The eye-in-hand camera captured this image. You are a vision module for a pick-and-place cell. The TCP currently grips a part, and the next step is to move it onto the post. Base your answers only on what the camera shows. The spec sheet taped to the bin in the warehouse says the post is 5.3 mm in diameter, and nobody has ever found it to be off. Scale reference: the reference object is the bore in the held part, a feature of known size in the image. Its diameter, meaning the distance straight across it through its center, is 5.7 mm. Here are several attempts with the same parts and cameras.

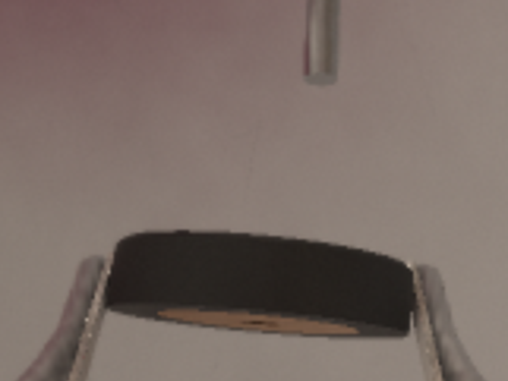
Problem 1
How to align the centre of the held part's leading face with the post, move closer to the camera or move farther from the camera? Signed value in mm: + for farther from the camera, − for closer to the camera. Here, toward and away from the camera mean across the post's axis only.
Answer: +1.2

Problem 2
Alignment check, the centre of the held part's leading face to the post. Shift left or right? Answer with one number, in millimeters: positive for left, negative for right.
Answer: -6.6
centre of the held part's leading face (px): [267, 256]
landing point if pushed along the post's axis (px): [277, 75]
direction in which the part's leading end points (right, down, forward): [0.08, -0.94, 0.35]

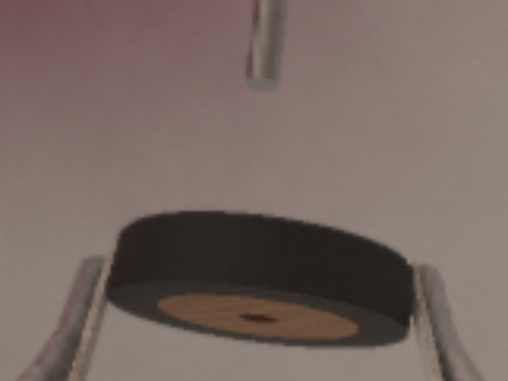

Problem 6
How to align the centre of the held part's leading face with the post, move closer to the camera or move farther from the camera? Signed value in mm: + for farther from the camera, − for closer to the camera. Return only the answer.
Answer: +1.0

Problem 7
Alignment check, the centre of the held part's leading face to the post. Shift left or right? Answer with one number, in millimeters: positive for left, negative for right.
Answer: +3.6
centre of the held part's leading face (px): [269, 253]
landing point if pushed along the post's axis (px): [286, 84]
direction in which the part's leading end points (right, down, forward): [0.10, -0.89, 0.44]

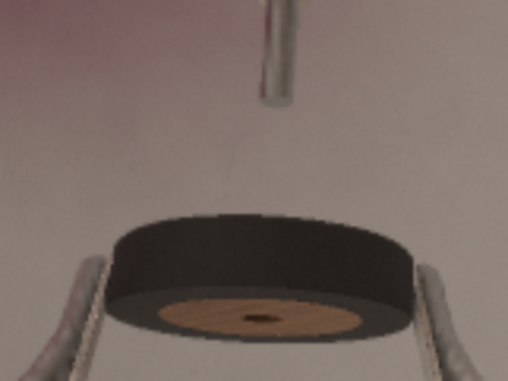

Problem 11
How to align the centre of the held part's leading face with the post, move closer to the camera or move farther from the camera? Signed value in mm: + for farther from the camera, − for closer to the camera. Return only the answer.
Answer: +8.7
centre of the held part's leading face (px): [266, 253]
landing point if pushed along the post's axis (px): [277, 81]
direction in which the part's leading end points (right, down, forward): [0.01, -0.90, 0.43]

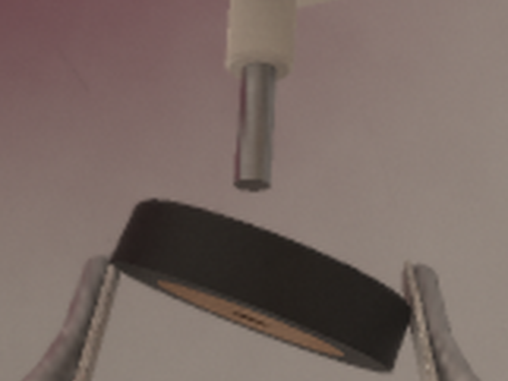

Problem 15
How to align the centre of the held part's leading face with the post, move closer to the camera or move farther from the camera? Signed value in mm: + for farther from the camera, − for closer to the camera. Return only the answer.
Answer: -0.9

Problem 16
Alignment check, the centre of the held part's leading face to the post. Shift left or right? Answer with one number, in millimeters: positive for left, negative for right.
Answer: +4.0
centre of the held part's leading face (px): [276, 256]
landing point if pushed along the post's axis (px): [279, 188]
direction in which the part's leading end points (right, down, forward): [0.34, -0.87, 0.37]

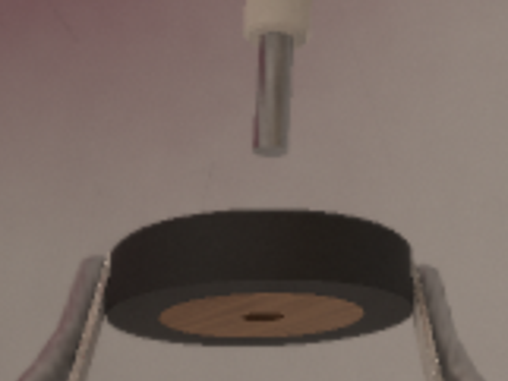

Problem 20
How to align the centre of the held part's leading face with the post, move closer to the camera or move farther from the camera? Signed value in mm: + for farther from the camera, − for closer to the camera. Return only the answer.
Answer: +2.0

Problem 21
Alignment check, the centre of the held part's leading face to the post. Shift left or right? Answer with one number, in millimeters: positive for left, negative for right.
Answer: -0.1
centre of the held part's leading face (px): [264, 251]
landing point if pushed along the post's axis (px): [269, 147]
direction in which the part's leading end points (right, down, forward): [-0.05, -0.89, 0.46]
